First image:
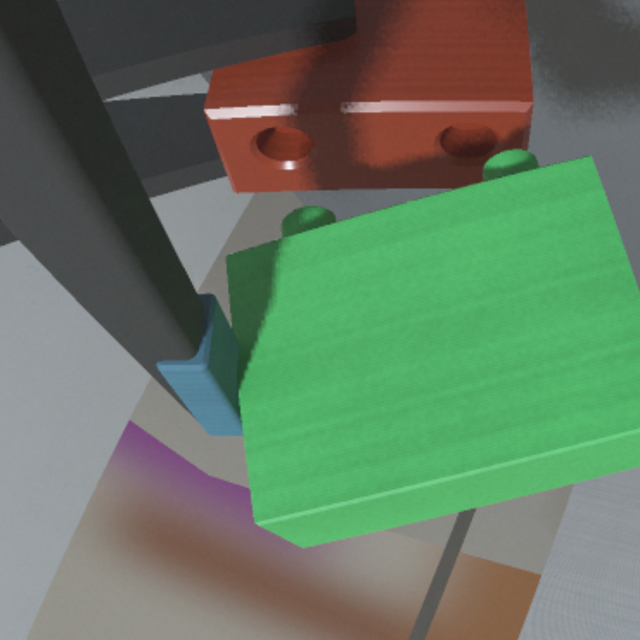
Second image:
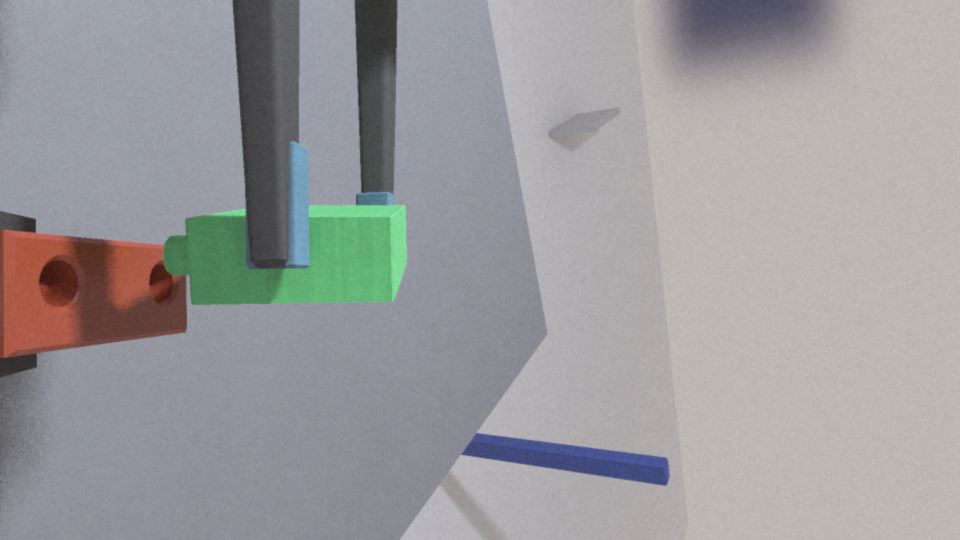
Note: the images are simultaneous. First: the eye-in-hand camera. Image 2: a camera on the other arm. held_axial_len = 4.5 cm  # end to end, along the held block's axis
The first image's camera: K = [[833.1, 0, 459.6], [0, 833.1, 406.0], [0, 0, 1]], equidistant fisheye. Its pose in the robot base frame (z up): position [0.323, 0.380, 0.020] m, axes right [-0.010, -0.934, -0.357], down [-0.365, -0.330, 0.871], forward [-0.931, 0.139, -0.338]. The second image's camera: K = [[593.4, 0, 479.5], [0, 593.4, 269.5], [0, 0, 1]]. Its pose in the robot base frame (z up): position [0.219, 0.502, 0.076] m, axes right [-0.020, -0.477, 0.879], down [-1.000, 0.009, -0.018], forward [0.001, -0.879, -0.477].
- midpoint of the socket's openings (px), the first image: x=375, y=146
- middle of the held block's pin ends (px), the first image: x=407, y=191
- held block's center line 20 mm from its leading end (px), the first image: x=433, y=310
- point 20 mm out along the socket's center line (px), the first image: x=368, y=248
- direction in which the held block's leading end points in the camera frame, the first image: [-0.20, -0.91, 0.35]
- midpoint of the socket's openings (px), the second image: x=119, y=283
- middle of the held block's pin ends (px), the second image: x=199, y=247
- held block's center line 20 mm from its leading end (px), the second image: x=289, y=246
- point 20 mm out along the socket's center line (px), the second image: x=204, y=281
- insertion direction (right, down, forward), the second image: [-0.99, 0.02, 0.12]
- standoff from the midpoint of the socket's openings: 15.2 mm
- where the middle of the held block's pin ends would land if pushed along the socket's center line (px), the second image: x=138, y=249
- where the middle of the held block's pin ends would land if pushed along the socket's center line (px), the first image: x=410, y=113
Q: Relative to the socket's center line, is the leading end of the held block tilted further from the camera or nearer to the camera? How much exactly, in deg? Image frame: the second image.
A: nearer, 11°
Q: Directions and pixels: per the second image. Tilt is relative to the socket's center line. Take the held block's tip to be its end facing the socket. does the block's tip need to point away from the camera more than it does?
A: yes
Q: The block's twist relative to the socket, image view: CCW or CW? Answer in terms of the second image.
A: CCW
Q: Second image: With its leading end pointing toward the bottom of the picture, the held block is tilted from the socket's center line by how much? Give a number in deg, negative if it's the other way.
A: -1
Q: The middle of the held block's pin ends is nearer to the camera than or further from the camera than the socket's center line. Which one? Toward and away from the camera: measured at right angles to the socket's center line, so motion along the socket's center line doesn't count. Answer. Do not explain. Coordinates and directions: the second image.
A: further
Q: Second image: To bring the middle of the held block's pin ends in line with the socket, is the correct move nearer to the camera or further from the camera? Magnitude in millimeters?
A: nearer, 6.4 mm
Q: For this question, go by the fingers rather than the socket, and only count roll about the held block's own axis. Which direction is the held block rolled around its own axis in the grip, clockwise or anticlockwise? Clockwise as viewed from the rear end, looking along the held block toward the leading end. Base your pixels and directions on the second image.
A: anticlockwise
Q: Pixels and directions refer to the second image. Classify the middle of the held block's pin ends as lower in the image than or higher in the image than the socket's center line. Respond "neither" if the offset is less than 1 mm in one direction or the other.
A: higher
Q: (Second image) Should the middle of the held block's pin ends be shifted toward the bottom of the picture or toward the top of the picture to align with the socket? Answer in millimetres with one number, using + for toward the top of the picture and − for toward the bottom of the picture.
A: -7.6
